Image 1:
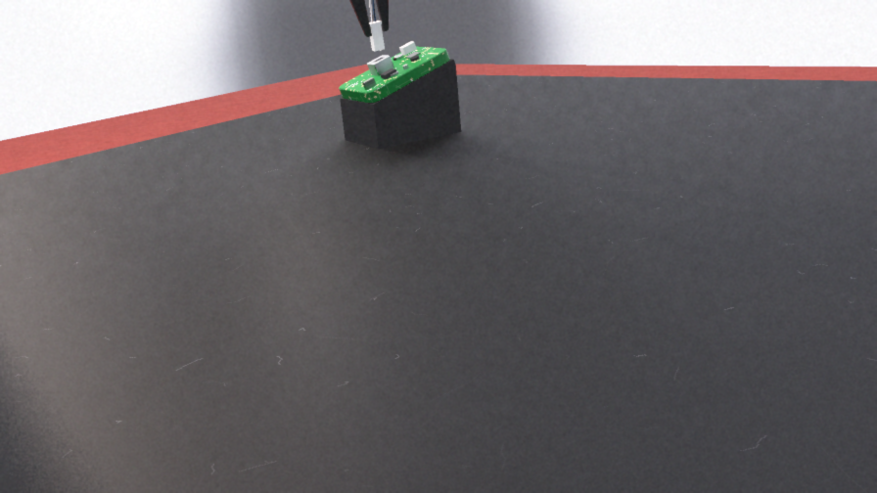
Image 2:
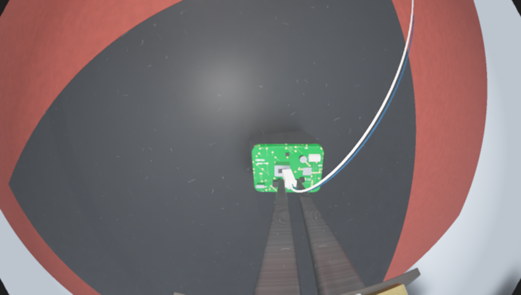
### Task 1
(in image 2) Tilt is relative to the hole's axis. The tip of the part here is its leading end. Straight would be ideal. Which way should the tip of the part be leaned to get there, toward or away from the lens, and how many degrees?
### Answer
Away from the lens, 4.8°

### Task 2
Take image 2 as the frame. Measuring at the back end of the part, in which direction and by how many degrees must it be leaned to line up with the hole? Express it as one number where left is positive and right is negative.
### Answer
+11.6°

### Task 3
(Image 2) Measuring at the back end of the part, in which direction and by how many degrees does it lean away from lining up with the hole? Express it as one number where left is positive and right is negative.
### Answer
-11.6°

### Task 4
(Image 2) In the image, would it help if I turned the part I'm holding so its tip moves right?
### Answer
Yes

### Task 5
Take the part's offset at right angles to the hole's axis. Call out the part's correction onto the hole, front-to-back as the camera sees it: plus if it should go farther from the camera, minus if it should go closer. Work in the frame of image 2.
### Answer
+2.4 mm

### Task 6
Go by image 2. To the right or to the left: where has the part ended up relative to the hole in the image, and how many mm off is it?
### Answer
To the right, 4.0 mm

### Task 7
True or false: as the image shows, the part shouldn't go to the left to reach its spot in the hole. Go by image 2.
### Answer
False
